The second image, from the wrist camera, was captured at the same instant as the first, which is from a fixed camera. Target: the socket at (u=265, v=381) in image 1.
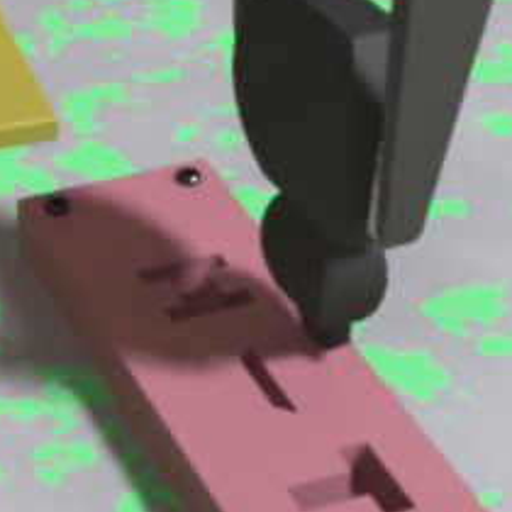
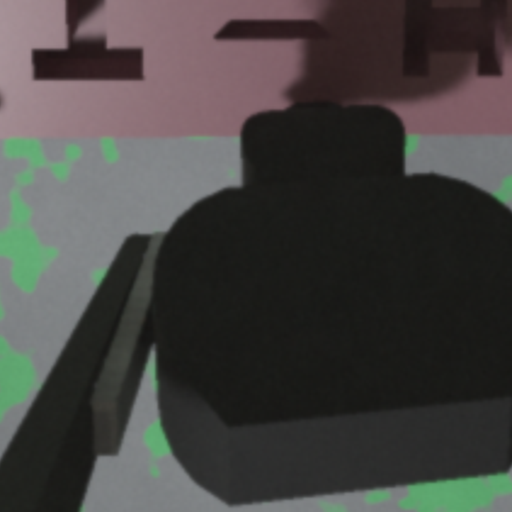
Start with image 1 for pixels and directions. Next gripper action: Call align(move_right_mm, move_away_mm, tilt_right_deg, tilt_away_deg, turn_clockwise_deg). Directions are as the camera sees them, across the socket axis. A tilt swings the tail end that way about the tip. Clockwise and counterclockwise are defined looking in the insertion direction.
align(-7.5, -10.9, 2, -5, 1)
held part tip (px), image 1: (317, 340)
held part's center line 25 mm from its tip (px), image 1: (325, 203)
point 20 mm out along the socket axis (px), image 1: (273, 278)
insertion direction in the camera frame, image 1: [0.05, 0.76, 0.65]
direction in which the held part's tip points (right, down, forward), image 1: [0.06, 0.81, 0.58]
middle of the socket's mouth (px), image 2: (272, 29)
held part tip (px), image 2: (312, 105)
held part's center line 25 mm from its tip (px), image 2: (330, 212)
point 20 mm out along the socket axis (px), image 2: (266, 100)
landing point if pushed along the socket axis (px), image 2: (312, 103)
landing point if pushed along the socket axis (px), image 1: (317, 342)
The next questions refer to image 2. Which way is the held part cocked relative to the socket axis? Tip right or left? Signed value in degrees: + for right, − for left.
-5
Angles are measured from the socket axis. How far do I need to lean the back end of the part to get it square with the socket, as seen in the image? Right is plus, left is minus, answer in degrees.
-5°
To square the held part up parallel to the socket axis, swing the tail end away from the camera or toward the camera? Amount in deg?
toward, 1°
